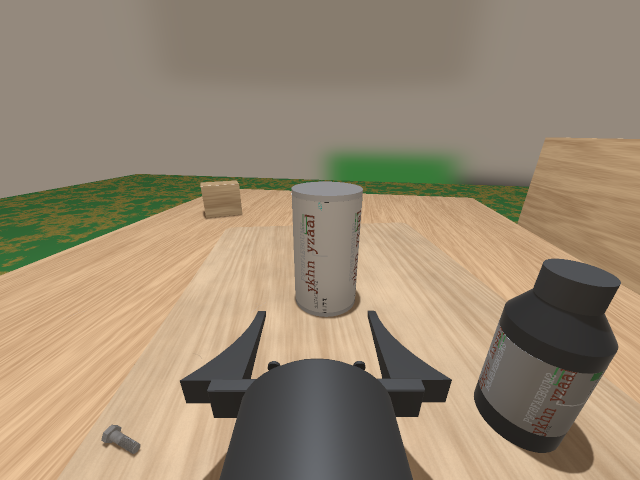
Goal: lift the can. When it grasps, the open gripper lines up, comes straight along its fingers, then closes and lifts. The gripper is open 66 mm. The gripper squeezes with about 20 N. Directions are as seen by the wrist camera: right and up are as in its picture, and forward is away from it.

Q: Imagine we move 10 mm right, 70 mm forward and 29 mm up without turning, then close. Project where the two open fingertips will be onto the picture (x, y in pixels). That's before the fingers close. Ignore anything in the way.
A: (293, 259) and (364, 259)

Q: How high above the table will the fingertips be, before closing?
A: 61 mm

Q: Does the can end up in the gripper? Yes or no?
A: No
